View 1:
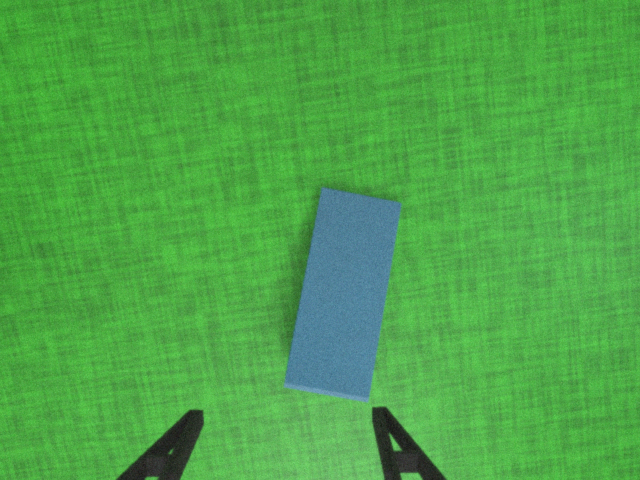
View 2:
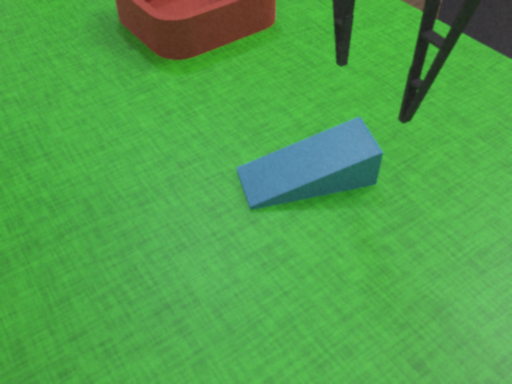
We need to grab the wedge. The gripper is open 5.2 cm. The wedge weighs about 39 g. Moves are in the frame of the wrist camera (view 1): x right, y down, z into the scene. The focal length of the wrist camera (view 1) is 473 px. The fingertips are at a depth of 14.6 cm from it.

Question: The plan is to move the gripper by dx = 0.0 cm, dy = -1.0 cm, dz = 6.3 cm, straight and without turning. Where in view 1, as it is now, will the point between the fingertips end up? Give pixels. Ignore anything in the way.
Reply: (296, 339)

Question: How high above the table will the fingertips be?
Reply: 0.9 cm

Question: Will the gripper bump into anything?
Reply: Yes

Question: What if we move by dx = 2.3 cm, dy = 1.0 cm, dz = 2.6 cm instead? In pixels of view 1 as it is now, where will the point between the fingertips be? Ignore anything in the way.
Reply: (355, 416)

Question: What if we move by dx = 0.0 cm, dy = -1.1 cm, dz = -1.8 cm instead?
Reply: (283, 398)
